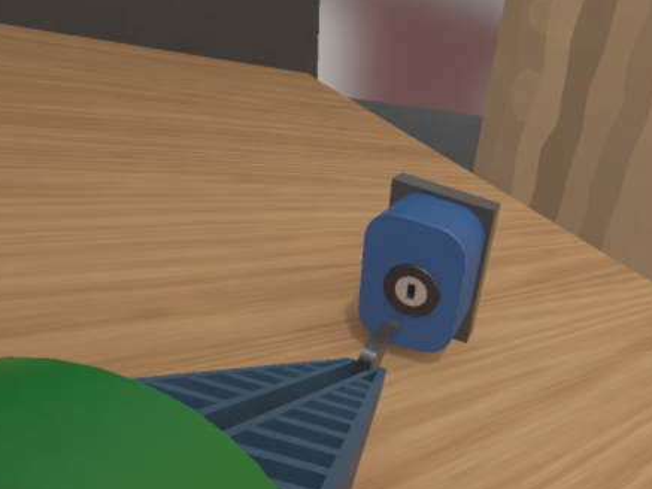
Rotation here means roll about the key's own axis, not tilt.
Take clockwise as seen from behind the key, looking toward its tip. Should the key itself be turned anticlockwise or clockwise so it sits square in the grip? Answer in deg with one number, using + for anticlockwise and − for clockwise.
+11

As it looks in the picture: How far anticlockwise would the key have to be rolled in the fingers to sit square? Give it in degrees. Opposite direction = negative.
+11

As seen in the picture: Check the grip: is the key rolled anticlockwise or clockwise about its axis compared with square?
clockwise

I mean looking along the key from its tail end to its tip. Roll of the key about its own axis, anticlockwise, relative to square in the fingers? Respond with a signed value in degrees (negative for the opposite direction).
-11
